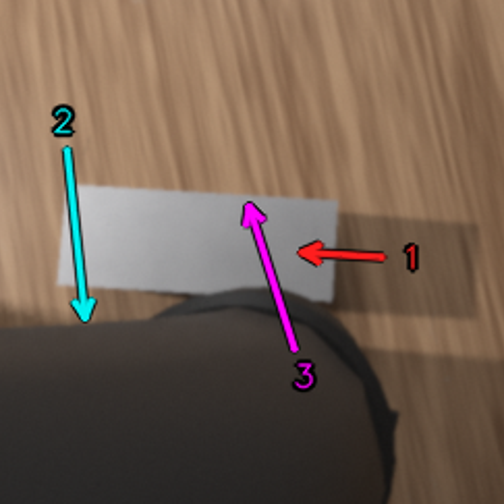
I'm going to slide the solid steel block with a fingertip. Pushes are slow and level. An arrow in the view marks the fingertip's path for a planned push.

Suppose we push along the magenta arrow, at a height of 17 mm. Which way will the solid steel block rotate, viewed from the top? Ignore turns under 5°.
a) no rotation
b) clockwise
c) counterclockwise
c
